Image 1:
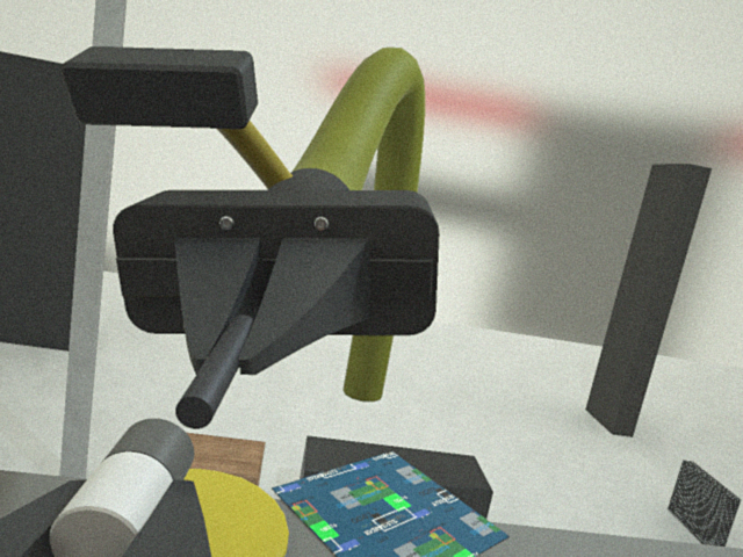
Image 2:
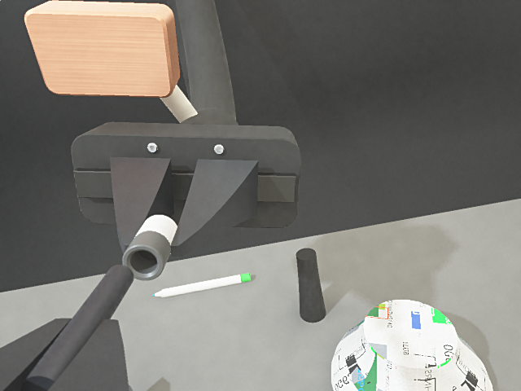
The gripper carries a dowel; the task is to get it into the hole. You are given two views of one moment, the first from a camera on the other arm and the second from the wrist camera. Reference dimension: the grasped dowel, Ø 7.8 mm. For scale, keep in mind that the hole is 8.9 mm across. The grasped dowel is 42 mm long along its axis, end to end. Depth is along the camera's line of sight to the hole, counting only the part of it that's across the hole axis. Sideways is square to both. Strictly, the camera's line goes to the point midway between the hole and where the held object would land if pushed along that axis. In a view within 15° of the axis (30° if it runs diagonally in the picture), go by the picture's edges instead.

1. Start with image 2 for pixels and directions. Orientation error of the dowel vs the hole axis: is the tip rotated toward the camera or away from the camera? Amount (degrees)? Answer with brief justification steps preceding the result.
Tip at (120, 276)
30 mm back along its center line: (72, 346)
If it were straight, that would be at (74, 351)
The difference has a component of 3.2 px toward the camera
At about 3.44 px/mm, that's 3.2 / 3.44 = 0.9 mm
Its back end leans asin(0.9 / 30) = 2° that way, so its tip points away from the camera
Answer: Away, 2°

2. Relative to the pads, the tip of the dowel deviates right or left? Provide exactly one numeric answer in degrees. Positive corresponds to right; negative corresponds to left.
0

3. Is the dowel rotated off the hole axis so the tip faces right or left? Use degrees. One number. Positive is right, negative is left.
2

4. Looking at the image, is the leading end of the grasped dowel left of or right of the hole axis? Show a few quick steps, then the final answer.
Tip at (120, 276), hole at (142, 263)
Gap along the axis ≈ 9.9 mm
Pushed straight in, it lands at (131, 258)
Its miss has a component of 12.3 px left
Scale that way ≈ 3.15 px/mm
Offset = 12.3 / 3.15 = 3.9 mm
Answer: Left
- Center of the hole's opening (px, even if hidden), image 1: (158, 448)
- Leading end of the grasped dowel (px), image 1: (194, 413)
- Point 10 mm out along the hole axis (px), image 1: (177, 420)
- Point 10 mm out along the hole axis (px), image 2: (133, 281)
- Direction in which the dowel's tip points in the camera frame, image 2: [0.00, -0.32, 0.95]
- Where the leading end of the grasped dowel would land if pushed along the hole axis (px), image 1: (176, 441)
